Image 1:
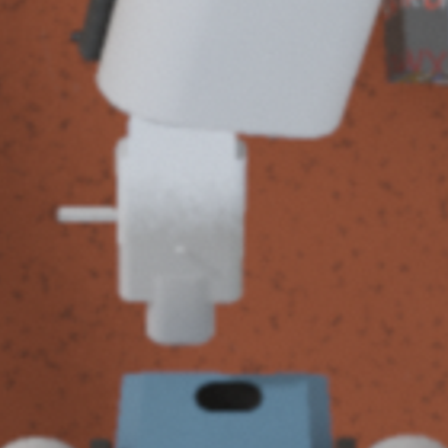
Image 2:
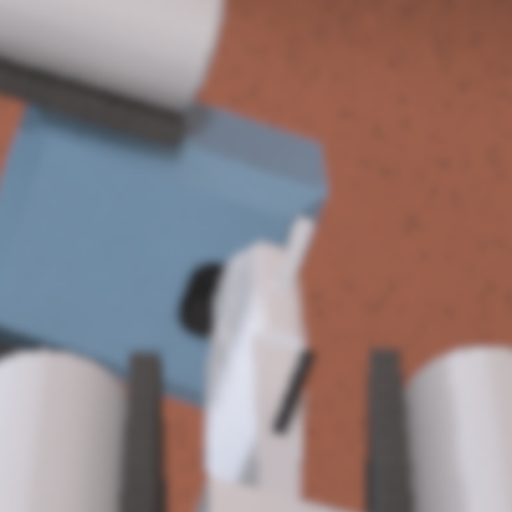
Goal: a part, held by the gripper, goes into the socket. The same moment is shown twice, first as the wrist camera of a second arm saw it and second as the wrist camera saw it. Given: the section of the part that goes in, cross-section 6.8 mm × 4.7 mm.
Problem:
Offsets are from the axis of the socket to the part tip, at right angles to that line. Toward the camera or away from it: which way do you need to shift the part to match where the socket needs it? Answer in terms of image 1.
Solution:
Toward

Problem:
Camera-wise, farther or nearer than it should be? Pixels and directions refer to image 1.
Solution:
Farther

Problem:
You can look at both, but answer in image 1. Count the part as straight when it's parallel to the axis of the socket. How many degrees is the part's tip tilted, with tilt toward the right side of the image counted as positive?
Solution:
-2°

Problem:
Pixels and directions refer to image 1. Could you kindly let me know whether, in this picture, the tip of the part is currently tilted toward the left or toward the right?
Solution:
The tip is tilted toward the left.

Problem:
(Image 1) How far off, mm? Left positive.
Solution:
5 mm

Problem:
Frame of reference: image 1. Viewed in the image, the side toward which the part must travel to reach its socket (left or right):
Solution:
Right
